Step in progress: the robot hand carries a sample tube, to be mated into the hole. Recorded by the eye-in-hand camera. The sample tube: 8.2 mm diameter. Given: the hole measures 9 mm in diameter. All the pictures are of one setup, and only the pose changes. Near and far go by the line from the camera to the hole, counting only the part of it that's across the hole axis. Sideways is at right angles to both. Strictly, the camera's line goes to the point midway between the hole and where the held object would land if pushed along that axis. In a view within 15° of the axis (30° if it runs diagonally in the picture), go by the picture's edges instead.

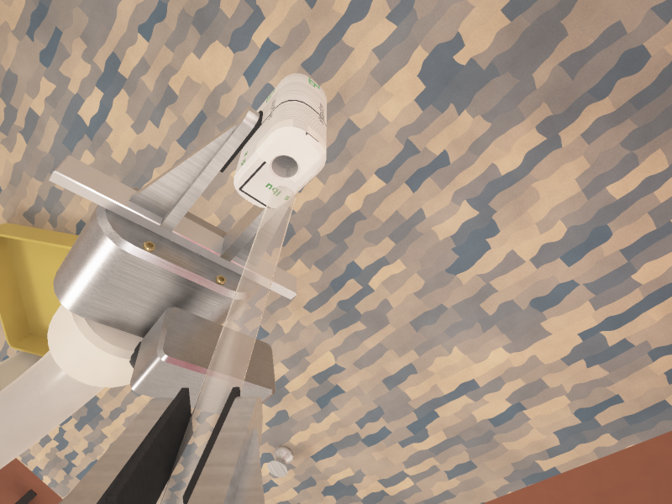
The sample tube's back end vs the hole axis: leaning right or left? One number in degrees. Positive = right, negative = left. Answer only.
-7
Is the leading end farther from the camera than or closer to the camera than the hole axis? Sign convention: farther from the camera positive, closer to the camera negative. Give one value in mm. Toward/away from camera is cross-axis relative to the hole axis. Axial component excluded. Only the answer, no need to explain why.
+5.0
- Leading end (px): [283, 194]
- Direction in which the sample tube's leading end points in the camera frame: [0.11, -0.73, 0.67]
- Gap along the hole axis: 7.9 mm

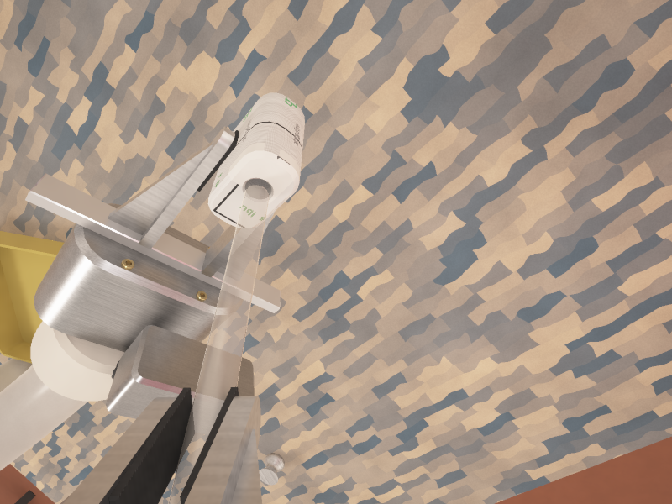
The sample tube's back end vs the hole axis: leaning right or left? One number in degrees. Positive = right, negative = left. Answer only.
0
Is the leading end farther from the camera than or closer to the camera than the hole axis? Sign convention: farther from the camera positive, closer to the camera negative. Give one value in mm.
0.0
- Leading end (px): [257, 193]
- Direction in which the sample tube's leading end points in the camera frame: [-0.01, -0.74, 0.67]
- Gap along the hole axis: 1.8 mm

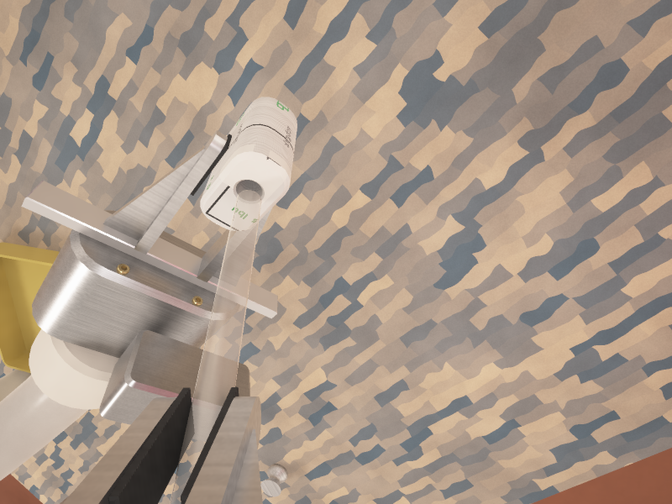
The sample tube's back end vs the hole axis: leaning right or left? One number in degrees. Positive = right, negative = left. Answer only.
+2
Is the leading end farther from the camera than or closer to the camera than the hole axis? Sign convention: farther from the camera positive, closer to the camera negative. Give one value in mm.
+1.2
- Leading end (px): [249, 198]
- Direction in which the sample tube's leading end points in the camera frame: [-0.05, -0.72, 0.69]
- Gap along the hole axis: 1.8 mm

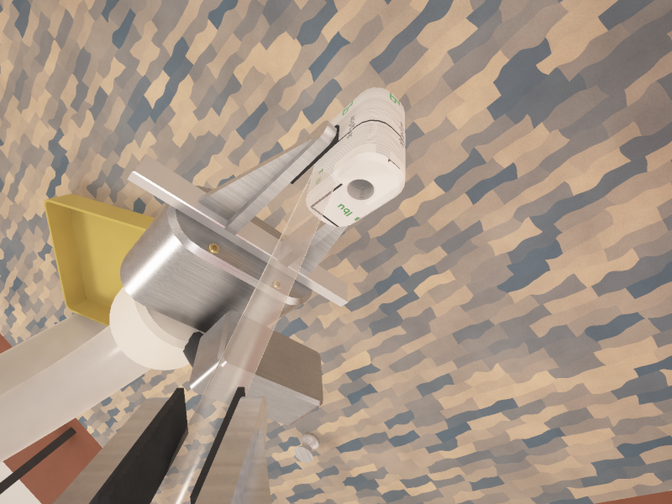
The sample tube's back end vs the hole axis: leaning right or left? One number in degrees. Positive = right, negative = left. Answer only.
-10
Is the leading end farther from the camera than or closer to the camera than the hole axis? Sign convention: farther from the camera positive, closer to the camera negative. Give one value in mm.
-5.3
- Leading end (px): [323, 180]
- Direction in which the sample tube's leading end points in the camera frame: [0.29, -0.78, 0.55]
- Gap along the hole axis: 3.7 mm

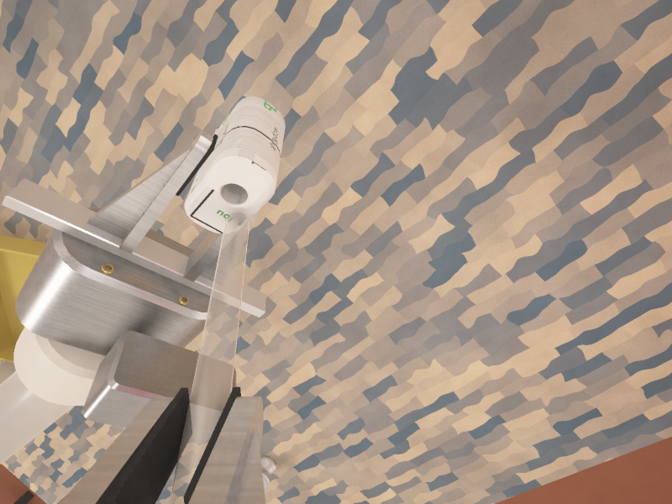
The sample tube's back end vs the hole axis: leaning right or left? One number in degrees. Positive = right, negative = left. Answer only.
+3
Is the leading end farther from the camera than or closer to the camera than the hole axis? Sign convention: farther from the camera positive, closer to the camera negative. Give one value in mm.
+10.1
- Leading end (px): [238, 221]
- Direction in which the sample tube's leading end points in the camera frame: [-0.12, -0.62, 0.78]
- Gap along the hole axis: 0.9 mm

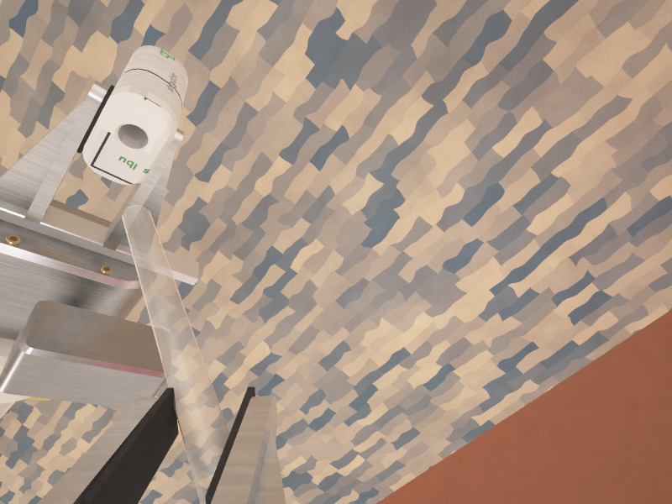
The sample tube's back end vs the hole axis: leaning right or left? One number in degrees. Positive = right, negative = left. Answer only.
+17
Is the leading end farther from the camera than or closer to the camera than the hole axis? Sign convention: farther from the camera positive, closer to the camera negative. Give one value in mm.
+12.1
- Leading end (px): [136, 214]
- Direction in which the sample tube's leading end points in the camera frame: [-0.50, -0.63, 0.59]
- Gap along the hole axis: 22.0 mm

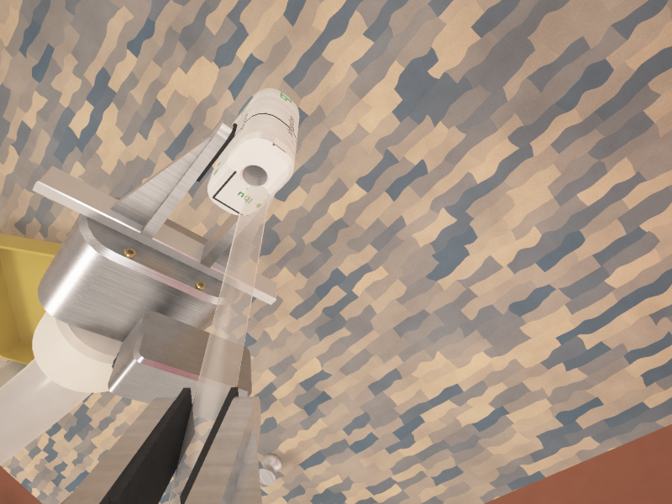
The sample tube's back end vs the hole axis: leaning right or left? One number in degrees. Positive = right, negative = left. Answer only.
0
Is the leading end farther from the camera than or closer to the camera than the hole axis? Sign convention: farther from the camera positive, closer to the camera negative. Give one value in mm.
-1.8
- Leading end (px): [257, 193]
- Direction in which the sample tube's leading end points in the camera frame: [-0.01, -0.74, 0.67]
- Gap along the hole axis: 11.2 mm

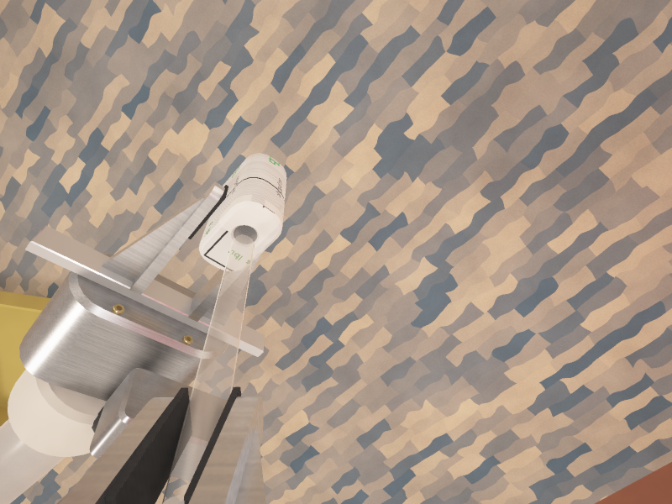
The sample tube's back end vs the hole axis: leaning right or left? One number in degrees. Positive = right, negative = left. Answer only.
0
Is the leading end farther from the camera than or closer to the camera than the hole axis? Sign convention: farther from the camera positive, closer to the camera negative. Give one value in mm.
+0.1
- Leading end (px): [243, 243]
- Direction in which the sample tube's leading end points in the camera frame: [-0.11, -0.51, 0.86]
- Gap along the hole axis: 4.5 mm
